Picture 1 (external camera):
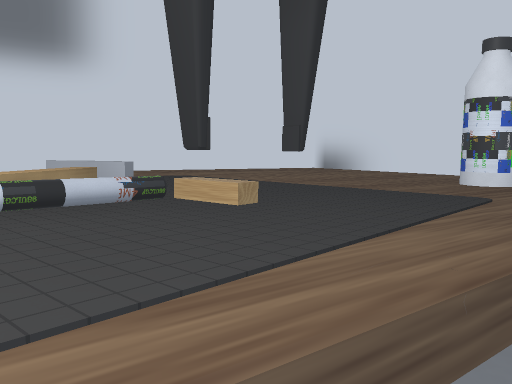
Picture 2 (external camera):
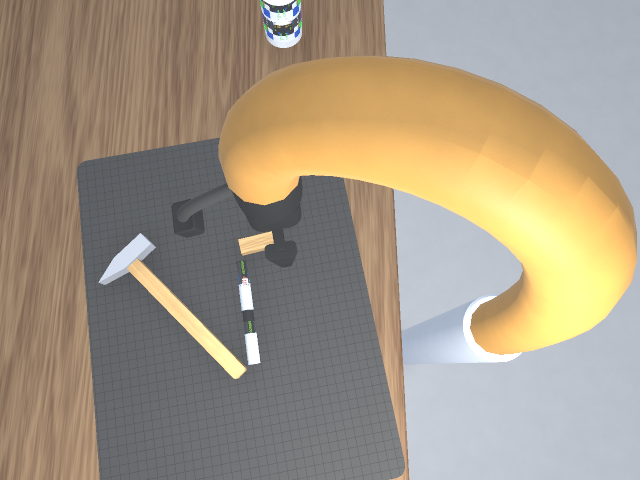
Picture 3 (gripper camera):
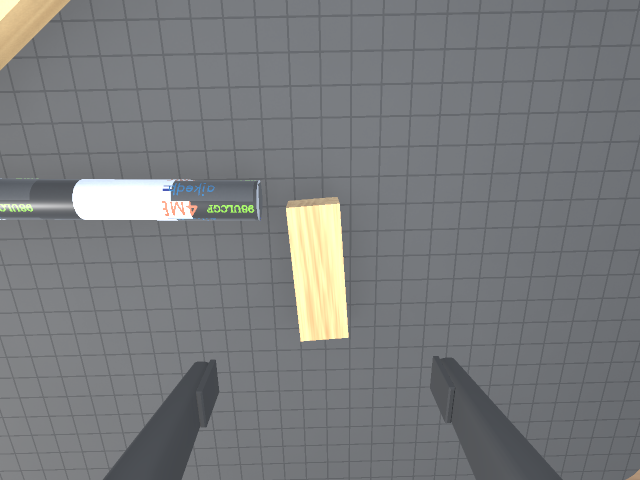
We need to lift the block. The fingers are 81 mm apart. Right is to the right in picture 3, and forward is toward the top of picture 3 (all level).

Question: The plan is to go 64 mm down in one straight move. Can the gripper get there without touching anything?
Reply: No
